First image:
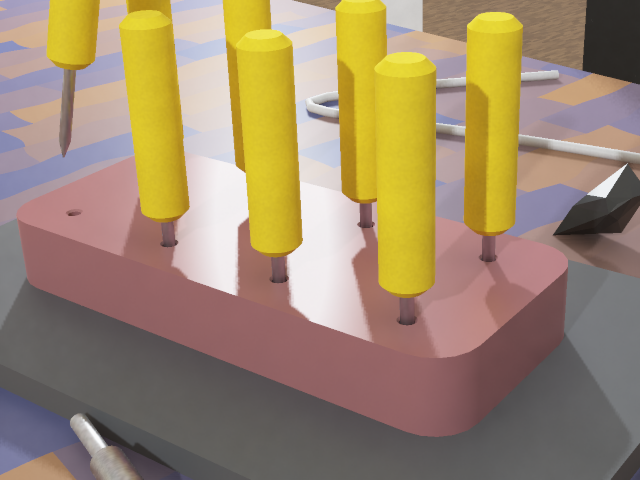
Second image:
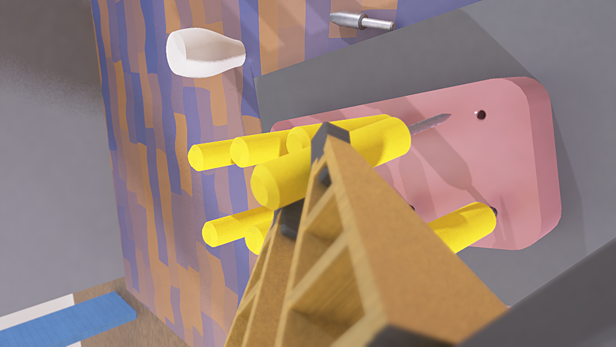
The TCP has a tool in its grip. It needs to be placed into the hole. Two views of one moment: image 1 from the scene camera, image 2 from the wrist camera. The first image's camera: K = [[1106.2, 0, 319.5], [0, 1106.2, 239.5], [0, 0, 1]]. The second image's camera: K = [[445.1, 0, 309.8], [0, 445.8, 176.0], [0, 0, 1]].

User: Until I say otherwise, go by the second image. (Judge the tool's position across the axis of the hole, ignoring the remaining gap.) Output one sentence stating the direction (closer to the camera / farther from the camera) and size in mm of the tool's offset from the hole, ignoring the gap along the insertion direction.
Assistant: The tool is 1.4 mm farther from the camera.
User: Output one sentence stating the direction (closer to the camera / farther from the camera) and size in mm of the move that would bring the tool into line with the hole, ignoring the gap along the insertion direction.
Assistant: Move it 1.4 mm closer to the camera.
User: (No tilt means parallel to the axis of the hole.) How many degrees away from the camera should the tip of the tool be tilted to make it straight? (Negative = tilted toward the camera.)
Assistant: 9°
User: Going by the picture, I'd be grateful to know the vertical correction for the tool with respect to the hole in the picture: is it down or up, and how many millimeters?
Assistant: Down, 2.0 mm
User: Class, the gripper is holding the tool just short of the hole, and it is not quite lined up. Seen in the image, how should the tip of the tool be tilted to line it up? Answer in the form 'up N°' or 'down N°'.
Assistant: down 8°
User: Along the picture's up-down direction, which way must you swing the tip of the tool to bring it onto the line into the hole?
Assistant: Downward
